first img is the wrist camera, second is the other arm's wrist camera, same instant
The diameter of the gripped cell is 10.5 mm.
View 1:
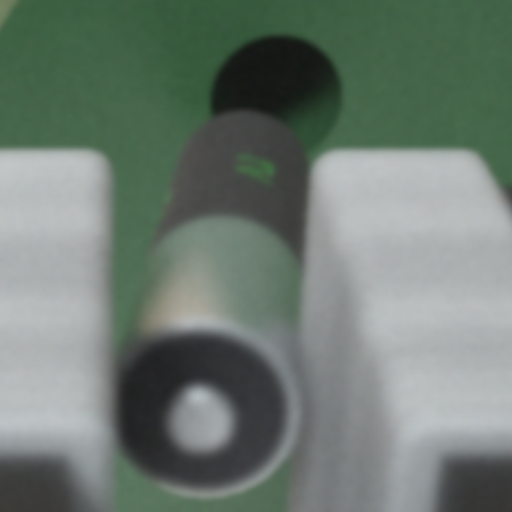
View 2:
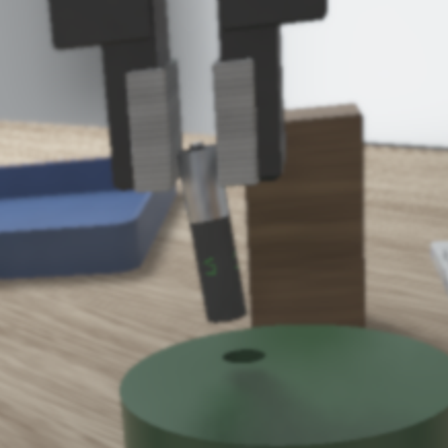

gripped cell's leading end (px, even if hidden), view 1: x=243, y=175
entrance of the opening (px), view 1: x=276, y=100
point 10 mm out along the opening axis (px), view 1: x=288, y=142
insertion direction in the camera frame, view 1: [0.00, -0.51, 0.86]
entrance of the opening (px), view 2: x=243, y=356
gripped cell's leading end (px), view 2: x=227, y=318
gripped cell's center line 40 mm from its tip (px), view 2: x=199, y=163
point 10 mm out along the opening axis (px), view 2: x=242, y=319
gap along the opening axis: 0.0112 m
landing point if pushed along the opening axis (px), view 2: x=229, y=359
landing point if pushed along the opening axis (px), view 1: x=233, y=126
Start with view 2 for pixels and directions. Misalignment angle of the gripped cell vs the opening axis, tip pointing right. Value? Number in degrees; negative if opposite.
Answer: 7
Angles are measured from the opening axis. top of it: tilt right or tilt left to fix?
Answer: right
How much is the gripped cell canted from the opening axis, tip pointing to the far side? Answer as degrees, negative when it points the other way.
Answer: -5
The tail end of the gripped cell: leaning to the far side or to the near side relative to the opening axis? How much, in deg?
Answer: far side, 5°
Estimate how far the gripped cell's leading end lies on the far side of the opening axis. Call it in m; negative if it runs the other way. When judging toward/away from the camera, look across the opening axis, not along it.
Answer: -0.0019
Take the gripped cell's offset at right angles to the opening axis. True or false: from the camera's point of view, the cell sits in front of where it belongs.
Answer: True
